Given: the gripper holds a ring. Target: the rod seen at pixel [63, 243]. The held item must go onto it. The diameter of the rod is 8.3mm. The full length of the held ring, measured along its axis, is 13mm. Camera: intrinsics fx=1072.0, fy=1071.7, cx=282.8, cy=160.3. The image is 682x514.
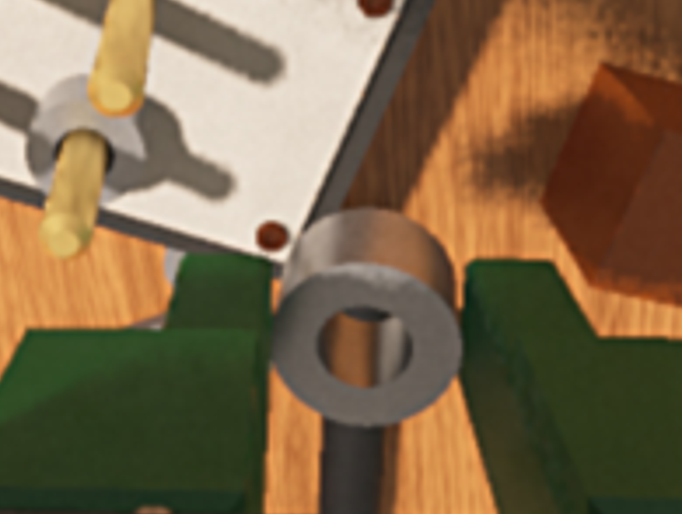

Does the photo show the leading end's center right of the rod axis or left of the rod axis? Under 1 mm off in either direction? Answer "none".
right

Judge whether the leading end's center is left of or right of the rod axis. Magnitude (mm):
right, 41.2 mm

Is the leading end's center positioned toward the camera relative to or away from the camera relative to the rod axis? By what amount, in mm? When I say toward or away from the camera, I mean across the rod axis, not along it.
toward, 13.4 mm

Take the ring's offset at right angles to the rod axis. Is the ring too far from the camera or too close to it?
Too close to the camera, by 13.4 mm.

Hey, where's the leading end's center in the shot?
[369, 285]

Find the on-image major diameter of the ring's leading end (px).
175 px

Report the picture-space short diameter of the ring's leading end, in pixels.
150 px

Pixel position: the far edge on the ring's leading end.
[363, 357]

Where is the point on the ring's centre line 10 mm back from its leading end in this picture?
[365, 330]

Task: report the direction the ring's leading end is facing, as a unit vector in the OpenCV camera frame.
[0.12, -0.41, 0.91]

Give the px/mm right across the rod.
6.7

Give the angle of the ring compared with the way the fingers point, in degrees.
9 degrees

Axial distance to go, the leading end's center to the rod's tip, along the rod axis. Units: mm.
33.1 mm

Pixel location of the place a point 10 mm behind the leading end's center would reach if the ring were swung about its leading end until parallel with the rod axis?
[381, 332]

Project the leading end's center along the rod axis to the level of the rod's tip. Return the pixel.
[338, 166]

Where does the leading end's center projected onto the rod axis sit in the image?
[32, 377]
